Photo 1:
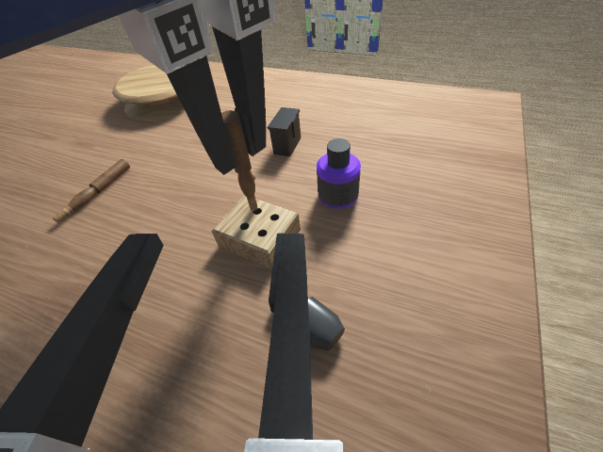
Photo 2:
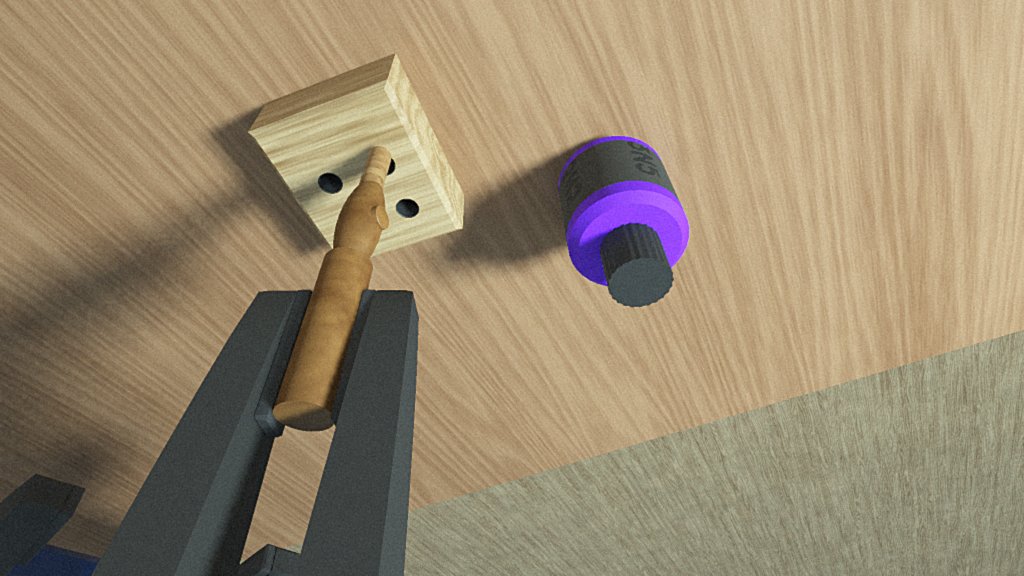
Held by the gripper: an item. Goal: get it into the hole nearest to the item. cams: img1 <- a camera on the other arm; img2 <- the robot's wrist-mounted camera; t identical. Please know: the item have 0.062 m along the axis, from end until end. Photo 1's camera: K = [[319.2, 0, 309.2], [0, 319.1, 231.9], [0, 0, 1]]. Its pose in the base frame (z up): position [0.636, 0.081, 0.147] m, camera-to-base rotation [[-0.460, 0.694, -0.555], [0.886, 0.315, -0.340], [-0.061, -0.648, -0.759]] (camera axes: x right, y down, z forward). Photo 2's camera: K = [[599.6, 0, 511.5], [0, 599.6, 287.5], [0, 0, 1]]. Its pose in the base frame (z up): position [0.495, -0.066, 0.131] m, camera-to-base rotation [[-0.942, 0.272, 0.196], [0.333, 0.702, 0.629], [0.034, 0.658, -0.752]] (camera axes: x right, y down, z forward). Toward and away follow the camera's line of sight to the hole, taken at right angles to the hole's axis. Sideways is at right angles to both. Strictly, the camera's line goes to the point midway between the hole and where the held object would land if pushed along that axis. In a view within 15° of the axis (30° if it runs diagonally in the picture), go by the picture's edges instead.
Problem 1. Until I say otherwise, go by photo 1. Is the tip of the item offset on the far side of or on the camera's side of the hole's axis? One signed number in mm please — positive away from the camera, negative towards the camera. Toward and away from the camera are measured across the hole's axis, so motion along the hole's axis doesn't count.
2.6
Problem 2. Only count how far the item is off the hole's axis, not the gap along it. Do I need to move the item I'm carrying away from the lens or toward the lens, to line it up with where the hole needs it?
I need to move it toward the lens.
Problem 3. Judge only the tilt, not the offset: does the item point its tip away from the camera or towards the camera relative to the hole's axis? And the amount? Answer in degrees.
8° away
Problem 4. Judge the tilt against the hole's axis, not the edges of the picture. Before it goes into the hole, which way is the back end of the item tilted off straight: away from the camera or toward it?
The back end is tilted 8° toward the camera.
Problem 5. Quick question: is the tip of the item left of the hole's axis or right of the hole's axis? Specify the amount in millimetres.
1.4 mm left
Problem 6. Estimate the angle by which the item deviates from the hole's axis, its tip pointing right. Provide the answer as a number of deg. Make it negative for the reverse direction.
0
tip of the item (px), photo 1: (253, 207)
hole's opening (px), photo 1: (257, 211)
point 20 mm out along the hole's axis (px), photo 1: (250, 185)
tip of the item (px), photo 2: (380, 154)
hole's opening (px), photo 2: (383, 165)
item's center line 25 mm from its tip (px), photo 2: (356, 236)
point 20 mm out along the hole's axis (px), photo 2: (369, 218)
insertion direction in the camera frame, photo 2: [-0.03, -0.66, 0.75]
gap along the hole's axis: 0.9 mm
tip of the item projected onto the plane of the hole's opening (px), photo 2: (380, 152)
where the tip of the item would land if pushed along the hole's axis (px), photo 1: (254, 208)
